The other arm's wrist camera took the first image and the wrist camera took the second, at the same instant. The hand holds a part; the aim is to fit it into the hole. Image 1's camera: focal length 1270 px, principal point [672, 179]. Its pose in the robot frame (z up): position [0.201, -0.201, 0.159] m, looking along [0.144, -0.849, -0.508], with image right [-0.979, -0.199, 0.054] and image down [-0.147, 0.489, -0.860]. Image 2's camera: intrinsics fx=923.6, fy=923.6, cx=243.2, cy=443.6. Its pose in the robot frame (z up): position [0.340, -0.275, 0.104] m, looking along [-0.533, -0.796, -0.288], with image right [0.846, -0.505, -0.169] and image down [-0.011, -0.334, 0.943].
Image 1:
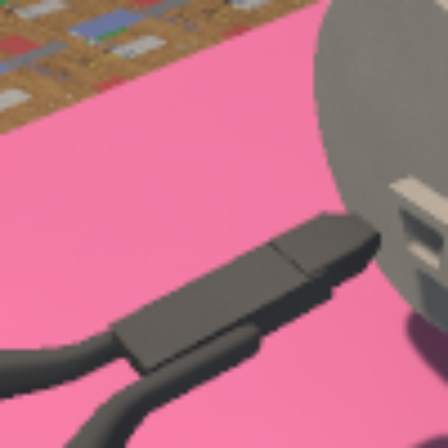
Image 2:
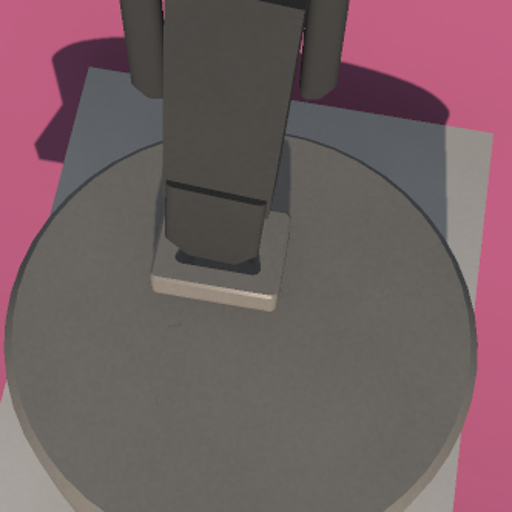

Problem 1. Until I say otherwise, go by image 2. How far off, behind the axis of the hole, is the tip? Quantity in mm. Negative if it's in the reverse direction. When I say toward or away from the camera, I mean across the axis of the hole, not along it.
-5.7
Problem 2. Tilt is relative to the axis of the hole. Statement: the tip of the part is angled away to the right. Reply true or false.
false
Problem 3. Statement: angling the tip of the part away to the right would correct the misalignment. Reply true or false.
true
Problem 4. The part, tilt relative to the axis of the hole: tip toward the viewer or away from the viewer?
toward
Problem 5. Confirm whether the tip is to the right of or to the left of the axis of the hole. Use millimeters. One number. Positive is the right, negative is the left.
-0.9
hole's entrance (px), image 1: [422, 239]
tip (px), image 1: [369, 231]
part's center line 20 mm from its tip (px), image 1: [255, 293]
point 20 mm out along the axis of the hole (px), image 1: [316, 286]
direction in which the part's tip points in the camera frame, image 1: [0.72, -0.44, 0.54]
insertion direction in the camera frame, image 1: [0.69, -0.33, 0.64]
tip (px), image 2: [214, 246]
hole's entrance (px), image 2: [221, 244]
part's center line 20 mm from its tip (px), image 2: [225, 132]
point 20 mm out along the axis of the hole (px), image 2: [222, 160]
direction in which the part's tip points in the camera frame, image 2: [-0.09, 0.41, 0.91]
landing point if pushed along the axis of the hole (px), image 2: [214, 281]
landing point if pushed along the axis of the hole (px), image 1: [420, 210]
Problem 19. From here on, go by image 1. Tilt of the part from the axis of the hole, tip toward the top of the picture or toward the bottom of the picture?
up
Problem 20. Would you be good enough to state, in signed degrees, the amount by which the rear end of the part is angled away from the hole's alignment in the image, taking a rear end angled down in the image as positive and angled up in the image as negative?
+5°
